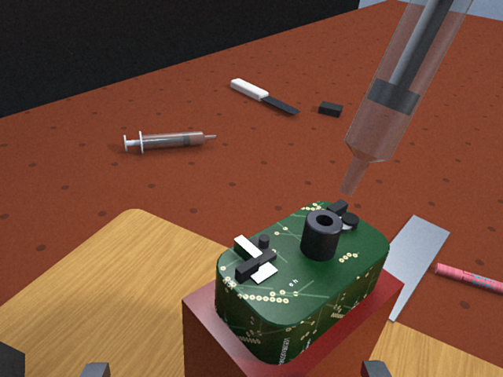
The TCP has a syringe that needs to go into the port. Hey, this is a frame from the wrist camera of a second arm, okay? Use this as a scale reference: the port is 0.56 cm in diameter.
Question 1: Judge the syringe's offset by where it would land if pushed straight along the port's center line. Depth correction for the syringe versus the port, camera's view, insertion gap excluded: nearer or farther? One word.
nearer

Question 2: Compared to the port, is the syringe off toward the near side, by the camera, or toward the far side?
Toward the far side, 3 mm.

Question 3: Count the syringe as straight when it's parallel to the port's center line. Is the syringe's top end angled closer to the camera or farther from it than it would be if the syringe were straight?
It's angled farther from the camera.

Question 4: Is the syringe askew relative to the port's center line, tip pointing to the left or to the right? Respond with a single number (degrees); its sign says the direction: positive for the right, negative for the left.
-11

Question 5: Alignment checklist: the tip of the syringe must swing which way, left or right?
right

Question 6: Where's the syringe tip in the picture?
(345, 192)

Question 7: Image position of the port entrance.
(324, 220)

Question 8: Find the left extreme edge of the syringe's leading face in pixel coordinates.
(338, 189)

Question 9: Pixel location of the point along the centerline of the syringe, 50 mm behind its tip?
(426, 29)

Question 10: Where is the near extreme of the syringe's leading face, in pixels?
(345, 194)

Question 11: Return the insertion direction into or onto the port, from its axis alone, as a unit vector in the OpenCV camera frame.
[-0.08, 0.81, 0.59]

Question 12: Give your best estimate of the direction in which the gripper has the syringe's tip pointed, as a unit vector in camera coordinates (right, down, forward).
[-0.35, 0.87, 0.34]

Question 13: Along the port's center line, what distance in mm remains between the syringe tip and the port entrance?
10 mm

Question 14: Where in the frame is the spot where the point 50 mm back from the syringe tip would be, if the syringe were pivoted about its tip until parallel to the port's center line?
(392, 22)

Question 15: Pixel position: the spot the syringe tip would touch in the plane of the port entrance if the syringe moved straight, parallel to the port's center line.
(338, 217)
